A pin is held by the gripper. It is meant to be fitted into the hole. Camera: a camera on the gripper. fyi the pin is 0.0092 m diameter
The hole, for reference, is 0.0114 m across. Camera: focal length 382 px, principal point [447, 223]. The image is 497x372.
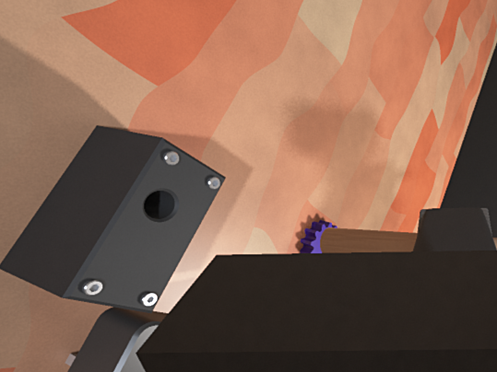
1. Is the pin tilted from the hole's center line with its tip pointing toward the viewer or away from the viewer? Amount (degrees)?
toward, 3°

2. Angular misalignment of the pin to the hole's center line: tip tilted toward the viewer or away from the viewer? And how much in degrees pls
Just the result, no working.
toward, 3°

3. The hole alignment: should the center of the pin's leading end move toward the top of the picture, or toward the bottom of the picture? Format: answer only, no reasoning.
down

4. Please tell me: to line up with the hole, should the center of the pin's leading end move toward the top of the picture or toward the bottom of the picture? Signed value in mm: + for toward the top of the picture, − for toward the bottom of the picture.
-3.1

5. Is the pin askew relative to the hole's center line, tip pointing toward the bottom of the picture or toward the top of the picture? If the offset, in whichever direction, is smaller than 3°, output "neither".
down

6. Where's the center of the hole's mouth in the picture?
[161, 205]

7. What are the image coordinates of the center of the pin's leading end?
[328, 241]

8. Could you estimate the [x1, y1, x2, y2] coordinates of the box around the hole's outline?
[145, 190, 176, 219]

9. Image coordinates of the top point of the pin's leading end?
[330, 227]

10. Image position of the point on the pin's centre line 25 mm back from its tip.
[401, 247]

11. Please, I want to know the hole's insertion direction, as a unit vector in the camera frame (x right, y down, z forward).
[-0.92, -0.20, 0.34]

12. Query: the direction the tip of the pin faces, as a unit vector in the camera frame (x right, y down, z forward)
[-0.96, -0.05, 0.27]

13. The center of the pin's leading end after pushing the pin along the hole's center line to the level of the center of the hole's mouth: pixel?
[163, 197]

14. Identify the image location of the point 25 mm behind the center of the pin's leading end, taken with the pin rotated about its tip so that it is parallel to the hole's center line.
[396, 260]
